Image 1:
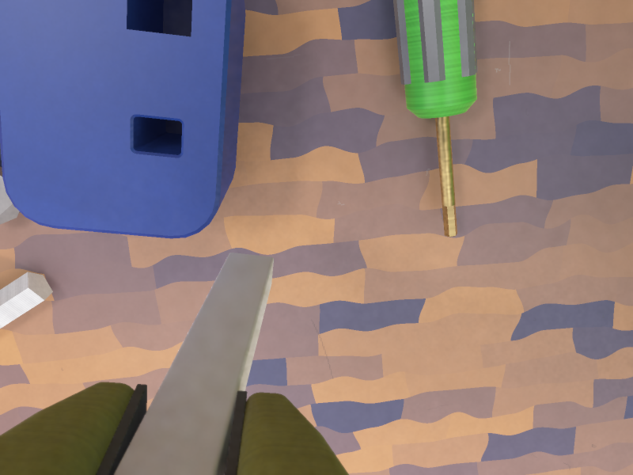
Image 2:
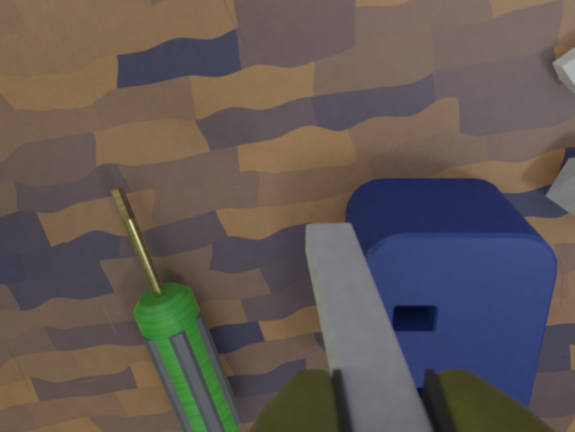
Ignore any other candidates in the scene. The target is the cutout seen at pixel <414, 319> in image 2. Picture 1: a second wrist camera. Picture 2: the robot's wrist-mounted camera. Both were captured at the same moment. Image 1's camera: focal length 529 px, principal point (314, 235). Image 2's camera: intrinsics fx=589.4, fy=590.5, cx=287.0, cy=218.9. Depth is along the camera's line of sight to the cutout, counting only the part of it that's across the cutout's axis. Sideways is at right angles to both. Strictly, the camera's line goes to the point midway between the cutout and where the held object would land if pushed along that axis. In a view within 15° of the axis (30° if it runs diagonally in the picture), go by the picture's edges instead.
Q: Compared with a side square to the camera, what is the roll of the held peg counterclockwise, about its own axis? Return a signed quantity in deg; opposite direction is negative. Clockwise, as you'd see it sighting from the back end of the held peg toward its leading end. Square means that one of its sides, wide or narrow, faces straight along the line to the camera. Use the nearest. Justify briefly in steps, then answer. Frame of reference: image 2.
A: Across its leading end, its midline runs from (305, 238) to (350, 237)
Square to the camera, that would run from (306, 244) to (350, 231)
So it's rolled about 16° clockwise
Final answer: -16
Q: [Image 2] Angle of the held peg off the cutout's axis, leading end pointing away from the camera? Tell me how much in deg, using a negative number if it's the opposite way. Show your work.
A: Leading end at (328, 238)
50 mm back along its center line: (369, 379)
If it were straight, that would be at (348, 378)
The difference has a component of 5.8 px farther from the camera
At about 5.2 px/mm, that's 5.8 / 5.2 = 1.1 mm
Its back end leans asin(1.1 / 50) = 1° that way, so its leading end points closer to the camera
Final answer: -1
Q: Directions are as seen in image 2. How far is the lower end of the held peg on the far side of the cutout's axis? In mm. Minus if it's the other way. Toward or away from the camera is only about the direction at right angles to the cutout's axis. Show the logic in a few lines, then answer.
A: Image 2: leading end at (328, 238), cutout at (414, 319)
Image 1: leading end at (250, 269), cutout at (157, 136)
Let g be the gap along the axis, d the offset away from image 2's camera, and s the offset to the right in image 2
s ≈ -15.3 mm
In image 2 it looks -23.5 mm out along the axis: 0.58 g + 0.81 d + 0.07 s = -23.5
In image 1 it looks 36.4 mm across the axis (down is positive): -0.95 d - 0.3 s = 36.4
Solving: g = 8.1 mm, d = -33.5 mm
Final answer: -33.5
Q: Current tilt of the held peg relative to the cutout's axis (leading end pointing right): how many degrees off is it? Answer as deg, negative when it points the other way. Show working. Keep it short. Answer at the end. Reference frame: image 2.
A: Leading end at (328, 238)
50 mm back along its center line: (369, 379)
If it were straight, that would be at (348, 378)
The difference has a component of 20.2 px right
At about 6.43 px/mm, that's 20.2 / 6.43 = 3.1 mm
Its back end leans asin(3.1 / 50) = 4° that way, so its leading end points left
Final answer: -4
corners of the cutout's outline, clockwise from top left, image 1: (132, 116), (181, 121), (180, 155), (132, 151)
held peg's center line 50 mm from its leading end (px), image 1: (204, 393)
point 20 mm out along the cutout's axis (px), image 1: (132, 149)
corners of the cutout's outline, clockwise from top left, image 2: (394, 307), (436, 307), (433, 332), (392, 332)
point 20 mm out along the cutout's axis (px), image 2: (431, 368)
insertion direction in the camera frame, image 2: [0.00, -0.41, 0.91]
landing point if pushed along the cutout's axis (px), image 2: (326, 223)
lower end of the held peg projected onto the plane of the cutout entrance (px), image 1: (252, 257)
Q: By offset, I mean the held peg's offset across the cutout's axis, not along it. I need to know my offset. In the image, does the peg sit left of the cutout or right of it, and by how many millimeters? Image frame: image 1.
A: Right of it, 33.9 mm
